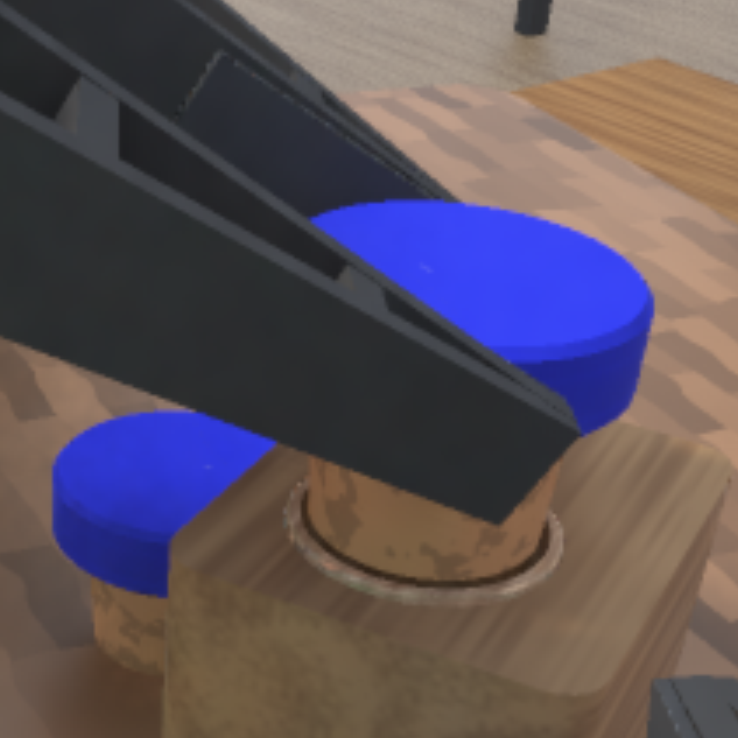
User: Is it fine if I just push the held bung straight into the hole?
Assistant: Yes. It's lined up and straight, so slide it straight in.

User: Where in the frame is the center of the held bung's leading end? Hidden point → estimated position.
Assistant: (423, 516)

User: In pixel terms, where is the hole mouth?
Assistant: (425, 519)

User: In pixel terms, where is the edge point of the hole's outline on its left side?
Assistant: (301, 501)

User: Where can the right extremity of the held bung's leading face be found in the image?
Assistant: (539, 533)

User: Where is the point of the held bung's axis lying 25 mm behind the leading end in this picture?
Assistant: (458, 297)

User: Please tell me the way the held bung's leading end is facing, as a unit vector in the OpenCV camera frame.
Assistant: [-0.07, 0.79, 0.61]

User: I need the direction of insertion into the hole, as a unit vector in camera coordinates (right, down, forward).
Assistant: [-0.07, 0.78, 0.62]

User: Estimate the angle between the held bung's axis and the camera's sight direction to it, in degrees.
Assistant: 60.2 deg

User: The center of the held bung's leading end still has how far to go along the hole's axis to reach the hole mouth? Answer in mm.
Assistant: 0.3 mm

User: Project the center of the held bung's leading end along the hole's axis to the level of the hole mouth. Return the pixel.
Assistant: (423, 518)
